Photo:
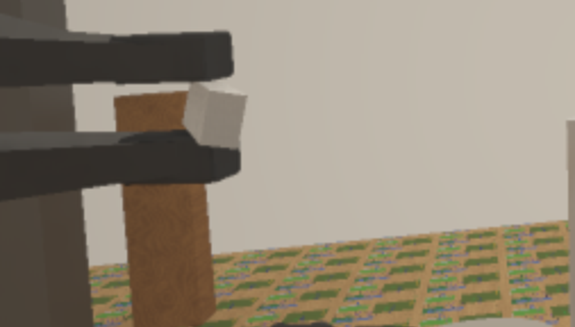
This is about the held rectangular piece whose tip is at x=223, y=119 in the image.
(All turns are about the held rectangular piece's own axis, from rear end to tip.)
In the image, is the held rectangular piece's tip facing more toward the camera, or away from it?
Toward
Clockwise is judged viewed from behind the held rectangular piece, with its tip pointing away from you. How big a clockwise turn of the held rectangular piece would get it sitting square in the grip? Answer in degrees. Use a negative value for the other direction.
14
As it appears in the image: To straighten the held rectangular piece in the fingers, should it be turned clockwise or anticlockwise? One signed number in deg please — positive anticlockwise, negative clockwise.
14
